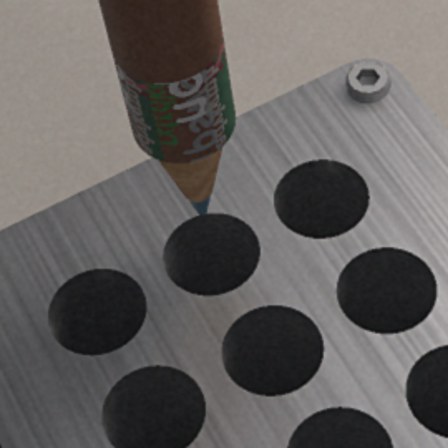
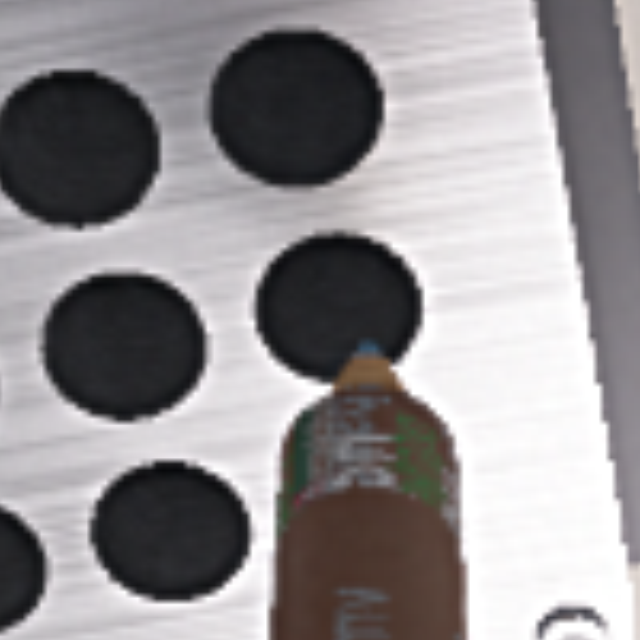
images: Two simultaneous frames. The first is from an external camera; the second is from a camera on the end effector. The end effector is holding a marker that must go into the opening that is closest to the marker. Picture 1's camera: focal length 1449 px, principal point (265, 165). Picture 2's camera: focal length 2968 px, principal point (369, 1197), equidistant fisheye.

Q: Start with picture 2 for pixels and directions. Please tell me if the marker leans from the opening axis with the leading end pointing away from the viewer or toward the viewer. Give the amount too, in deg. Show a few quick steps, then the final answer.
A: If it were straight, the marker would be seen about 25° from end-on
It's seen about 25° from end-on
Its tail end leans 25 - 25 = 0°
Final answer: 0 degrees

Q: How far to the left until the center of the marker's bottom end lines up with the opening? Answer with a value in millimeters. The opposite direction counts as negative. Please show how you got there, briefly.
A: Leading end at (369, 349), opening at (338, 309)
Gap along the axis ≈ 7.2 mm
Pushed straight in, it lands at (369, 312)
Its miss has a component of 30.5 px to the right
Scale that way ≈ 12.34 px/mm
Offset = 30.5 / 12.34 = 2.5 mm
Final answer: +2.5
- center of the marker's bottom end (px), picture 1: (202, 211)
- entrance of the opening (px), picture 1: (211, 253)
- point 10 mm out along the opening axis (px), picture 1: (203, 214)
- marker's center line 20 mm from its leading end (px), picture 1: (184, 122)
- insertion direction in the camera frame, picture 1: [0.08, 0.58, 0.81]
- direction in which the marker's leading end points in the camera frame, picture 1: [0.08, 0.58, 0.81]
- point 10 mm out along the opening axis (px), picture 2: (337, 361)
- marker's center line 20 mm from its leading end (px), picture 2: (369, 463)
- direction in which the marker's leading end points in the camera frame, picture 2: [0.00, -0.66, 0.75]
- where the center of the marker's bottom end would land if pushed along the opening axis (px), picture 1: (208, 239)

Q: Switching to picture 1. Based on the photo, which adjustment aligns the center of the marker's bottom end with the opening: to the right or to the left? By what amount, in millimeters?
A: 0.0 mm
